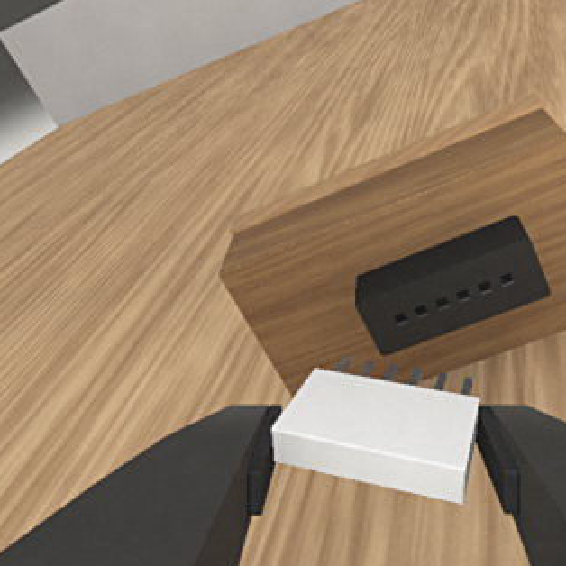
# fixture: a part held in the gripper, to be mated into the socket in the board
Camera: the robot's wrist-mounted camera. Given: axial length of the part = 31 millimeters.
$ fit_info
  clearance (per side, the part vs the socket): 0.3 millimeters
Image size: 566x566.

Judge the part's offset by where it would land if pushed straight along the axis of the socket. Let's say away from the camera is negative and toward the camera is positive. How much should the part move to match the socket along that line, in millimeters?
+4.0 mm
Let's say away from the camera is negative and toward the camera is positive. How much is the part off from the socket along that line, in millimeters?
-4.0 mm
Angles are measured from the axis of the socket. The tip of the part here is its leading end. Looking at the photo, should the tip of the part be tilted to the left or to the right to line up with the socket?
To the left.
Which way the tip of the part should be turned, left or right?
It should be turned to the left.
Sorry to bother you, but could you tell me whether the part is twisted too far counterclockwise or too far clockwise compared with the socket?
Clockwise
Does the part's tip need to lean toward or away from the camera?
It needs to lean toward the camera.
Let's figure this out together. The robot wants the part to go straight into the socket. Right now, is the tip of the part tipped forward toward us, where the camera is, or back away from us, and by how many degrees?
Back away from us, 14.5 degrees.
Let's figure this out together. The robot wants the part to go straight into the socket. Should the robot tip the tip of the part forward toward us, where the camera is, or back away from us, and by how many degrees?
Forward toward us, 14.5 degrees.
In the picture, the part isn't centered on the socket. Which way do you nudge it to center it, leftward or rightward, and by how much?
Rightward, 12.4 mm
